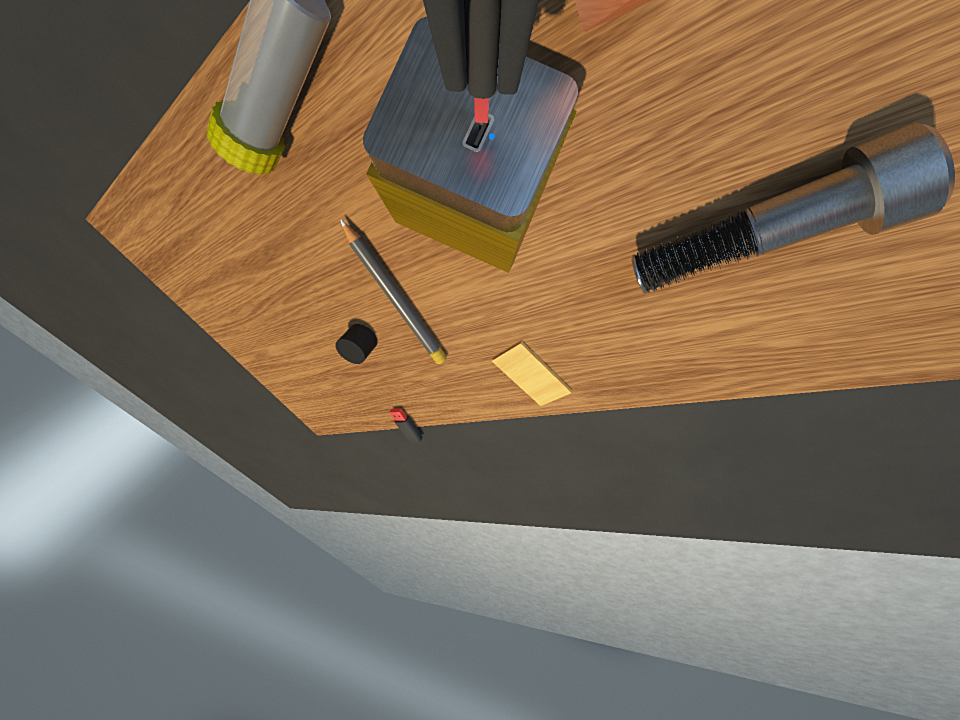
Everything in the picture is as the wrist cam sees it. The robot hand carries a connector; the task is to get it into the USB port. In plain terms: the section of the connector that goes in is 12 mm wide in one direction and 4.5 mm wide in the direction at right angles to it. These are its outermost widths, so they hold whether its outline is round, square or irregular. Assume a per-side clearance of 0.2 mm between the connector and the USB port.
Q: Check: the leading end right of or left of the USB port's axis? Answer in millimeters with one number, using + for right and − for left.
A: 1
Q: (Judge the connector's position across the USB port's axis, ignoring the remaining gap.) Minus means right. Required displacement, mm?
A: 1 mm
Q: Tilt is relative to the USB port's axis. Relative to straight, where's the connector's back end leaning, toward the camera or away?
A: It's leaning away from the camera.
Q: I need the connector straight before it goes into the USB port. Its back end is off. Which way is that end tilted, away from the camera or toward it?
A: Away from the camera.
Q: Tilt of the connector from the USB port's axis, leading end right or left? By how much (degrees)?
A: 0 deg
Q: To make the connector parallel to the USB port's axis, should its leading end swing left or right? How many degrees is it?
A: 0 deg
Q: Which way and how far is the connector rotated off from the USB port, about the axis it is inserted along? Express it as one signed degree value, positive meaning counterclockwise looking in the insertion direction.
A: +21°
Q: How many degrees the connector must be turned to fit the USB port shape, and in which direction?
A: 21° clockwise
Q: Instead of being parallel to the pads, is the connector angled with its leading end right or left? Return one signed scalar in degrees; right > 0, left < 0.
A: 0
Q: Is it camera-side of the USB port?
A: No.
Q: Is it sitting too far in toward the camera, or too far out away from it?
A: Too far out away from it
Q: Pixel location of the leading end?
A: (482, 106)
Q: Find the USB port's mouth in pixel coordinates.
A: (478, 130)
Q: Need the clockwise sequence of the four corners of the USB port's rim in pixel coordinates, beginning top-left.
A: (479, 112), (491, 118), (477, 149), (465, 143)
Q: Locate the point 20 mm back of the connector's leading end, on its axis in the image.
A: (482, 50)
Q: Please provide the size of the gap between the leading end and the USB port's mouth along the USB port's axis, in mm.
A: 9
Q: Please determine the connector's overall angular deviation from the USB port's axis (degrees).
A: 3
